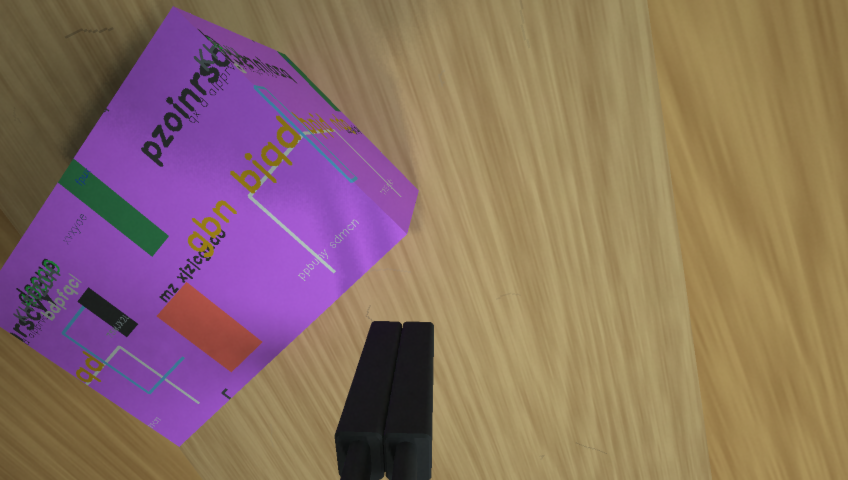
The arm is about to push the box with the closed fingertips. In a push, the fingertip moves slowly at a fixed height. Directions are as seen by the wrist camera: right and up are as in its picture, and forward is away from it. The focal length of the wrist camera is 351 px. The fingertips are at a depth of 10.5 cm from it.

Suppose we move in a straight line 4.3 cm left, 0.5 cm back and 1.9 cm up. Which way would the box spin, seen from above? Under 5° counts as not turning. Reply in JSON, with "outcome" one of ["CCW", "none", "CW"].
{"outcome": "none"}

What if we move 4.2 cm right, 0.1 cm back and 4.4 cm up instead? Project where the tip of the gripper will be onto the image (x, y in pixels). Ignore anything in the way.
[544, 192]

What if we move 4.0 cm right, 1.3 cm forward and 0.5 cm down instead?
[522, 343]
